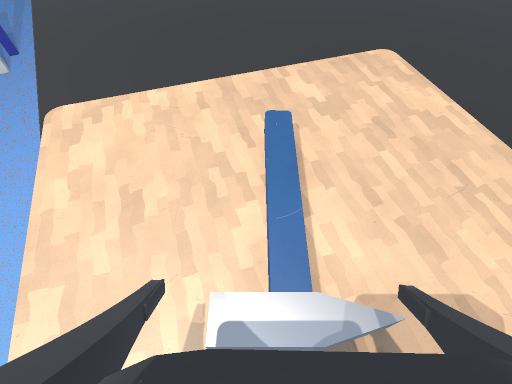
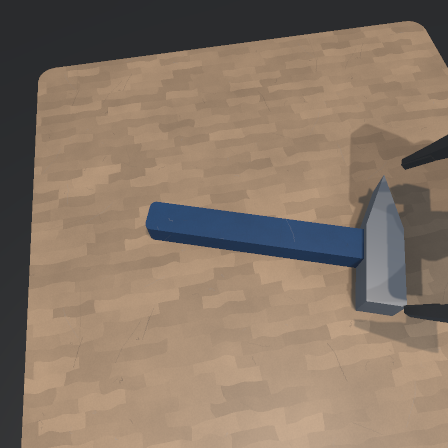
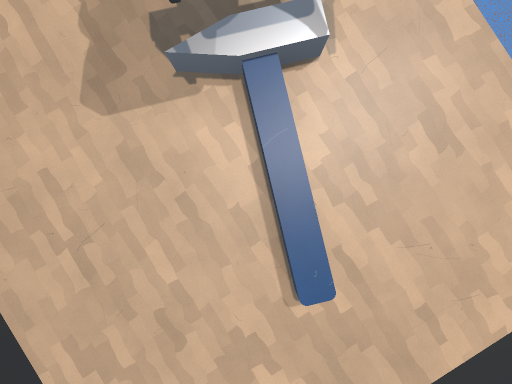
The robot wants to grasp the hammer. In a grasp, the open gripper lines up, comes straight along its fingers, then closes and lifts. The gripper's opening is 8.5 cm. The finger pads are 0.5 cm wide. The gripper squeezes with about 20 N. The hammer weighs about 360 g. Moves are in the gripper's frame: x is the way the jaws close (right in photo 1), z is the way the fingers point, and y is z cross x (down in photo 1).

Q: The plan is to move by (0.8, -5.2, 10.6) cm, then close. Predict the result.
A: The fingers miss it, and close on air.

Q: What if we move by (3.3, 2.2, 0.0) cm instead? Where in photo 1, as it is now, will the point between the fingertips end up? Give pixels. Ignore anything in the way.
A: (367, 343)

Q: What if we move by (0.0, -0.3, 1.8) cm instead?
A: (278, 261)
